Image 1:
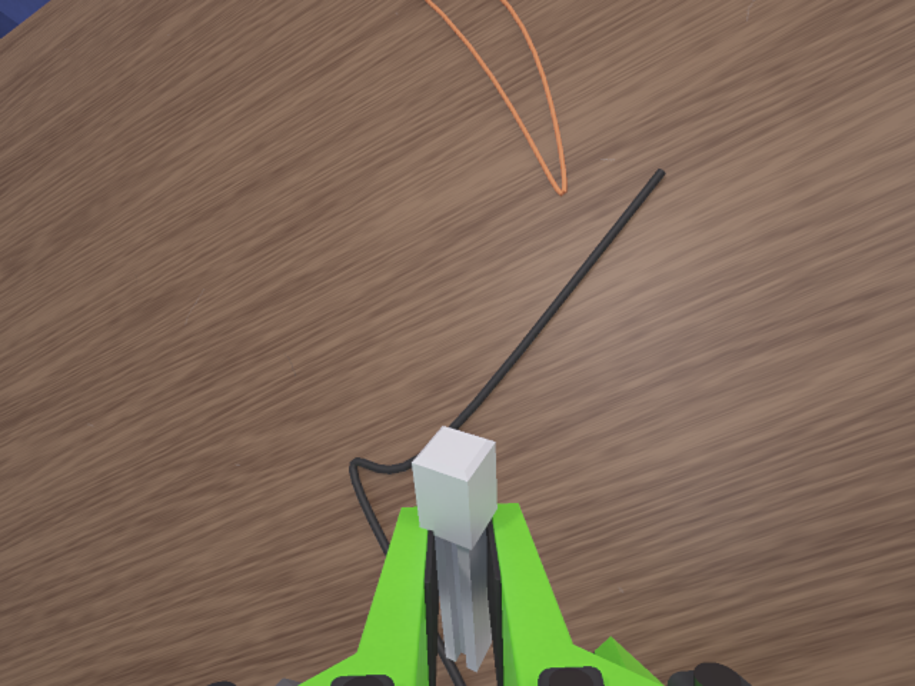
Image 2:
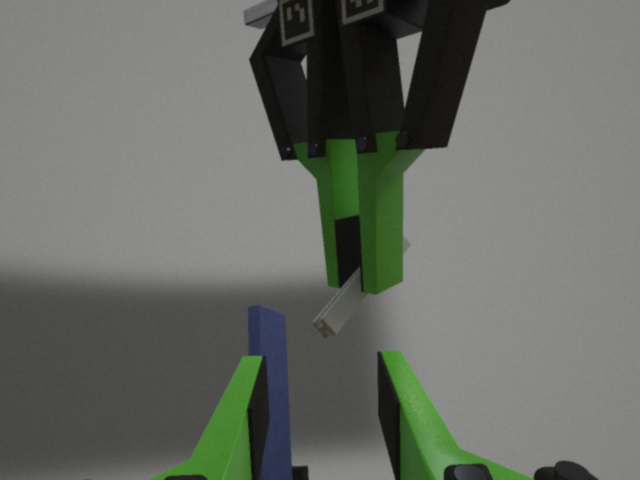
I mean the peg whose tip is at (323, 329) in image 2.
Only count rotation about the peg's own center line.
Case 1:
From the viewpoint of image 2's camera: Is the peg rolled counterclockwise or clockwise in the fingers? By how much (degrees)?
29° counterclockwise
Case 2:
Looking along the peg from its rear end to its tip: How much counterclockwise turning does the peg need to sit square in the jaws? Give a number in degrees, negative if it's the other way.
29
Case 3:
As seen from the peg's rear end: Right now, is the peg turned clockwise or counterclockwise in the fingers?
clockwise
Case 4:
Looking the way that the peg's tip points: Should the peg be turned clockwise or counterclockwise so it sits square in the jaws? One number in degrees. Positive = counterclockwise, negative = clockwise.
29
